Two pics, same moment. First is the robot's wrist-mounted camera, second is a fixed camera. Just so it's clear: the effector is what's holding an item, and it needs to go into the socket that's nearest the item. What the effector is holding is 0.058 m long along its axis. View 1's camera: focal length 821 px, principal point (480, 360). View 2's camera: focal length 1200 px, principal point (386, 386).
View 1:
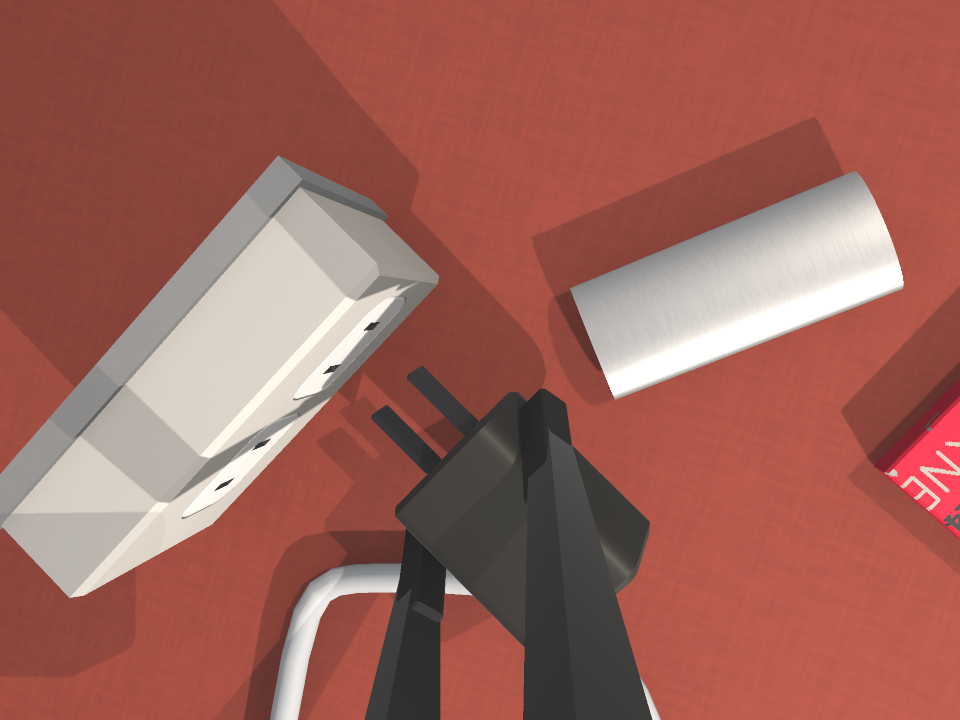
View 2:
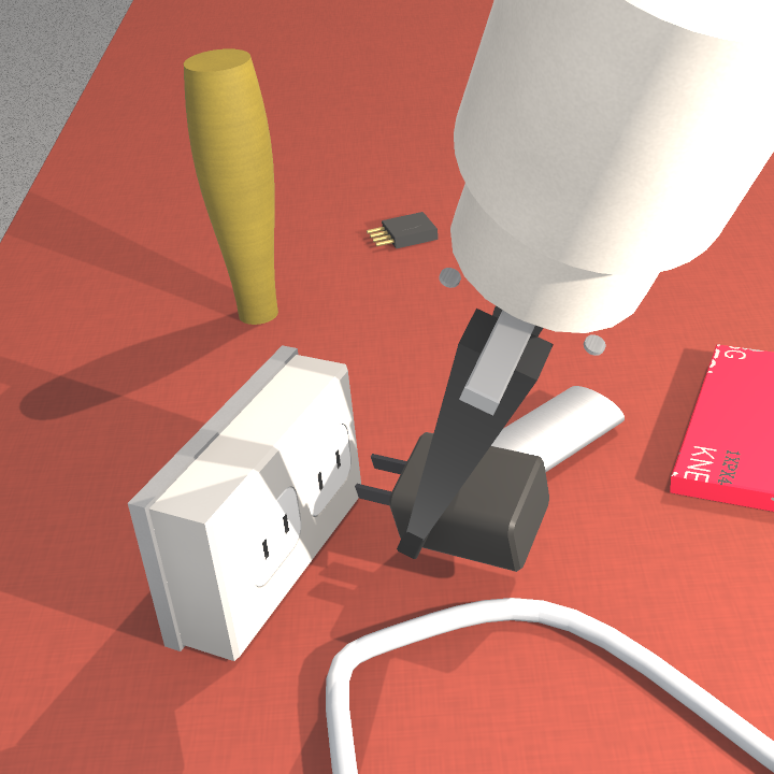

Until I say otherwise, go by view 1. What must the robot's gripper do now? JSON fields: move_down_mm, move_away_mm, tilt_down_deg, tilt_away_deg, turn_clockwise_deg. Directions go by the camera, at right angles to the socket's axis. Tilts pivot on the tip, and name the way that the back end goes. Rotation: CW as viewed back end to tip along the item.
{"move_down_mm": 0.1, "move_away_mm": 1.0, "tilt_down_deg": 0, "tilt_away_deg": 0, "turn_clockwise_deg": 15}
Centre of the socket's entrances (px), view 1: (351, 347)
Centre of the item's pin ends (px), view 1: (395, 391)
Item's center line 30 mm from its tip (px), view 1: (497, 492)
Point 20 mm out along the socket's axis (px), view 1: (418, 414)
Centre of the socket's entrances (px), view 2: (329, 470)
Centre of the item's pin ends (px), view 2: (364, 475)
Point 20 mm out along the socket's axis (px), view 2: (383, 482)
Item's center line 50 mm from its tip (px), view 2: (507, 509)
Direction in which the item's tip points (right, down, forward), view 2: [-0.90, -0.18, 0.40]
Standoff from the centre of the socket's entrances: 13.2 mm
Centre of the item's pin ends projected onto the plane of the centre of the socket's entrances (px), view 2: (329, 467)
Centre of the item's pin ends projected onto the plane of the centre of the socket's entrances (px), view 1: (351, 346)
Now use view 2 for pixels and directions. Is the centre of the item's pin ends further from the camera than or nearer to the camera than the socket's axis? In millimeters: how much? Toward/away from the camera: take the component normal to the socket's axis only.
Nearer, 0.4 mm
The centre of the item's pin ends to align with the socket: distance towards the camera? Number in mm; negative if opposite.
-0.4
